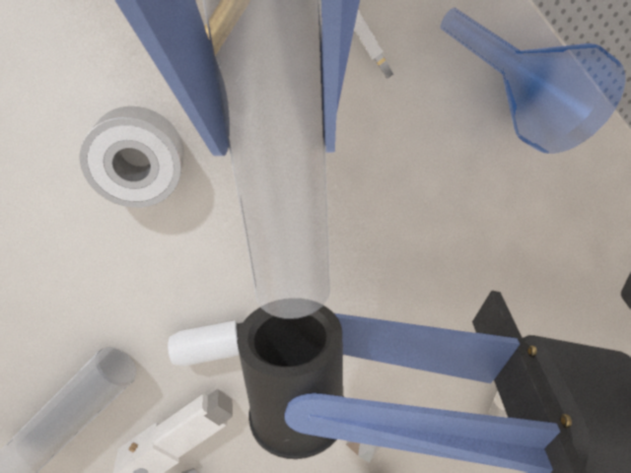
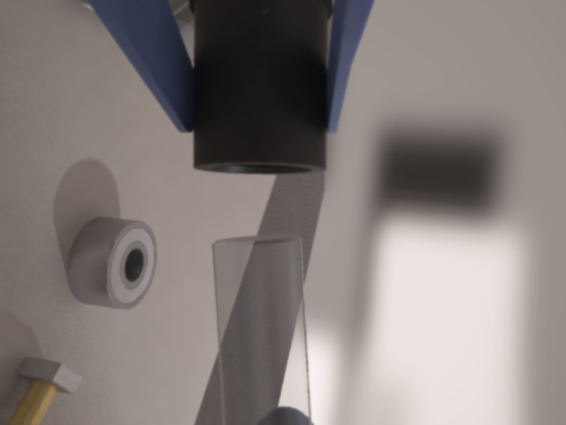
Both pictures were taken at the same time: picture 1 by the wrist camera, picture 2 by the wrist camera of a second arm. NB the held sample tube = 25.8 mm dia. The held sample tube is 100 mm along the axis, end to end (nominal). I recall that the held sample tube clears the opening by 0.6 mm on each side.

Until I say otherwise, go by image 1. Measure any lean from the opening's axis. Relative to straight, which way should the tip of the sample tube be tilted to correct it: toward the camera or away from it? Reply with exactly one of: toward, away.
toward
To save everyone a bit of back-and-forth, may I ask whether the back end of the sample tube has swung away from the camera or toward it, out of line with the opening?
Toward
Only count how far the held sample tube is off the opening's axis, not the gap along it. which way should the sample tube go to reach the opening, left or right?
left
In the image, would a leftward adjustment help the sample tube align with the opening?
Yes
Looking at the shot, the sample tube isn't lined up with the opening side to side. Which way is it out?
Right
